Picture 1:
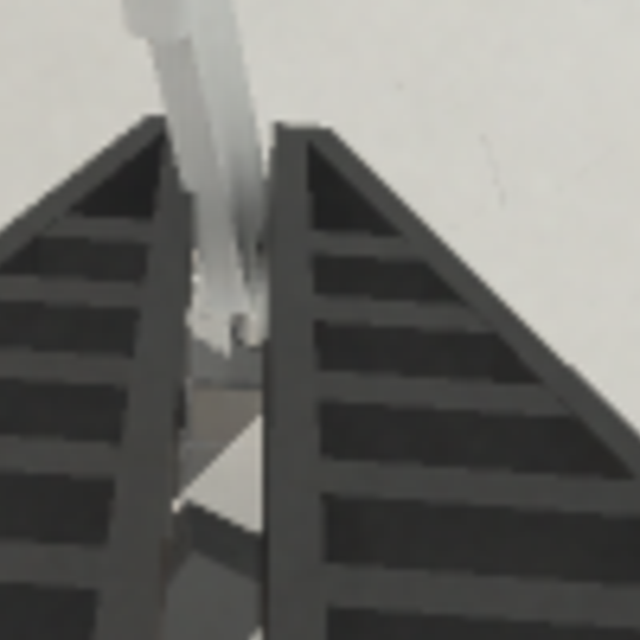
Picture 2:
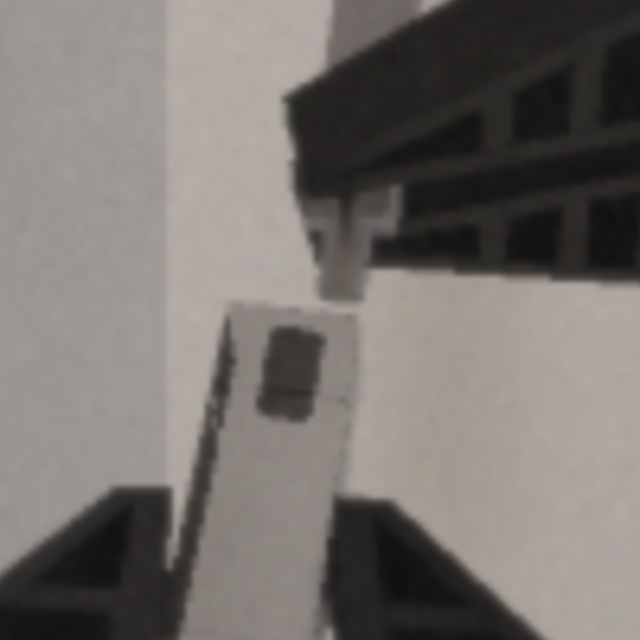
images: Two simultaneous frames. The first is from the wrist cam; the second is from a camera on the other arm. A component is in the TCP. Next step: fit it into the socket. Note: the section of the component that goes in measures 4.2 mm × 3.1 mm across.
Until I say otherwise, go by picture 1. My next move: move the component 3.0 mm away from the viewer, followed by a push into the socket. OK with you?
No. Tilt the component's back end 10.9 deg to the right, pivoting on its tip. Roll it 11.8 deg anticlockwise, as seen from its back end. Then make that move, and slide it straight in.
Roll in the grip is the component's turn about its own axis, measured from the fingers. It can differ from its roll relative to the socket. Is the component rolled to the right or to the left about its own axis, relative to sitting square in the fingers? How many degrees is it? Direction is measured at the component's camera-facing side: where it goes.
Can't tell exactly from this view: probably between 22.0 deg left and 8.0 deg right. I'd look again from closer, or from another side.
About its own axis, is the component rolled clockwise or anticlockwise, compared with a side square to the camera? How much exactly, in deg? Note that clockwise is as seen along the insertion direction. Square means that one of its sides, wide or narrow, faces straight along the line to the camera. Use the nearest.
Can't tell exactly from this view: probably between 41.0 deg clockwise and 11.0 deg clockwise. I'd look again from closer, or from another side.
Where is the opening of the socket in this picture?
(254,320)
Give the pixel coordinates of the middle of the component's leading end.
(256,321)
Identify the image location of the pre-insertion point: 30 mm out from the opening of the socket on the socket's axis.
(278,45)
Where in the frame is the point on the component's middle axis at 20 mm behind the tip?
(216,136)
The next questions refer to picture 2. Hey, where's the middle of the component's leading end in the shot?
(340,297)
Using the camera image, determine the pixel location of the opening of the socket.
(296,338)
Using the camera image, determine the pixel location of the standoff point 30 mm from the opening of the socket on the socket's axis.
(344,64)
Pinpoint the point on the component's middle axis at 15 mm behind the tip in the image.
(360,138)
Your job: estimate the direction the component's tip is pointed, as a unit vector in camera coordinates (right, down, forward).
[-0.16, 0.81, -0.57]
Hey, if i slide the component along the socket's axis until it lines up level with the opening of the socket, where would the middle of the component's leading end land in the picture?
(333,343)
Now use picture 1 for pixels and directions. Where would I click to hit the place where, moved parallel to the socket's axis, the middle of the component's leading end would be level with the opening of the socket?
(253,357)
